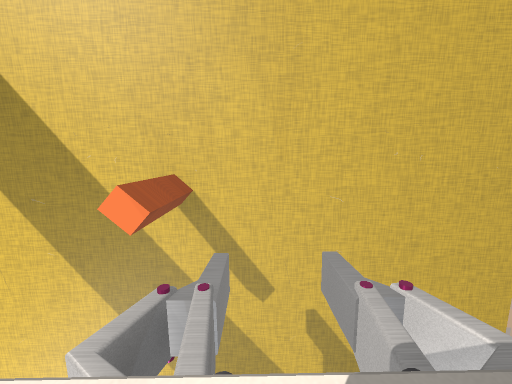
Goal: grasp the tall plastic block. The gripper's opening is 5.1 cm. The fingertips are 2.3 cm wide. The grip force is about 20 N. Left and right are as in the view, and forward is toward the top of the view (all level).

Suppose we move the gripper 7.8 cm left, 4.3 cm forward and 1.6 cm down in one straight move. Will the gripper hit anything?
Yes.

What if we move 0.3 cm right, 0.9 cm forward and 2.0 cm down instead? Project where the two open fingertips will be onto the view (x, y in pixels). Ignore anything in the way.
(237, 243) and (318, 242)

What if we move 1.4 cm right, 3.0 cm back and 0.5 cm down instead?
(254, 314) and (339, 313)

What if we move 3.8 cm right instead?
(297, 272) and (389, 271)

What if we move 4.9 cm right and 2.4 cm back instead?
(315, 311) and (404, 310)

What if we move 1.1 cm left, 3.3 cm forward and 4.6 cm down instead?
(220, 198) and (290, 197)

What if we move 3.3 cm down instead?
(234, 248) and (307, 247)
